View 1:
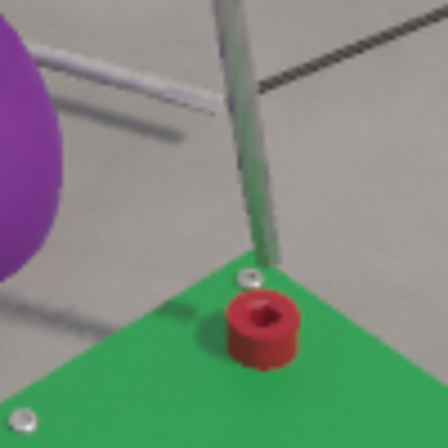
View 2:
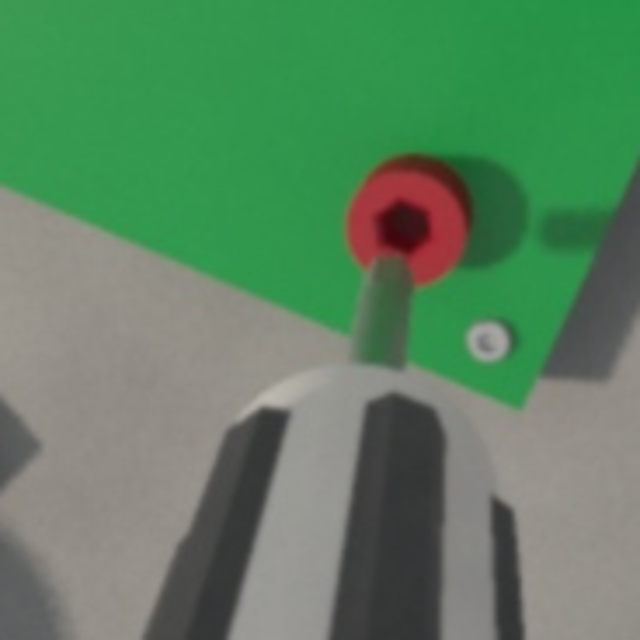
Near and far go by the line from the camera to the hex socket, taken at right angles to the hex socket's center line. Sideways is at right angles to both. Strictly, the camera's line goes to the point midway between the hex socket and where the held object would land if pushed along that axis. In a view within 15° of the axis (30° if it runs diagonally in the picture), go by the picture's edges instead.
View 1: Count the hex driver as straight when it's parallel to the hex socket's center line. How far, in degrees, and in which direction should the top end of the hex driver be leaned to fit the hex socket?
8° to the right
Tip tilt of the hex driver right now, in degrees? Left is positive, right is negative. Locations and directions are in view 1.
-8°
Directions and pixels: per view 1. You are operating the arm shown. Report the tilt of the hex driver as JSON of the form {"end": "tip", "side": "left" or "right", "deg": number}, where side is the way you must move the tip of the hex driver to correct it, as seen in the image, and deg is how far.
{"end": "tip", "side": "left", "deg": 8}
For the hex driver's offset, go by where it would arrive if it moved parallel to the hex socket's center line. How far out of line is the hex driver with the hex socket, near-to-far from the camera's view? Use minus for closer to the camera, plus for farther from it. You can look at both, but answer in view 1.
+1.2 mm
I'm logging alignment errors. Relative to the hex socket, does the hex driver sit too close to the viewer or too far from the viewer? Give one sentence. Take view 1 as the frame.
It sits too far from the viewer.
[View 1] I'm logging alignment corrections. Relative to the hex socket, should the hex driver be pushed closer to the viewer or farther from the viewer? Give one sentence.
It should be pushed closer to the viewer.
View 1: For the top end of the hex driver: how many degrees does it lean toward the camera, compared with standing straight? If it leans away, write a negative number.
+2°
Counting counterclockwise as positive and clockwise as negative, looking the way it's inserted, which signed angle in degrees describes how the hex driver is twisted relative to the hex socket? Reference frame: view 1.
22°
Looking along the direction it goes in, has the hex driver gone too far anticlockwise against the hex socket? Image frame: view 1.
Yes
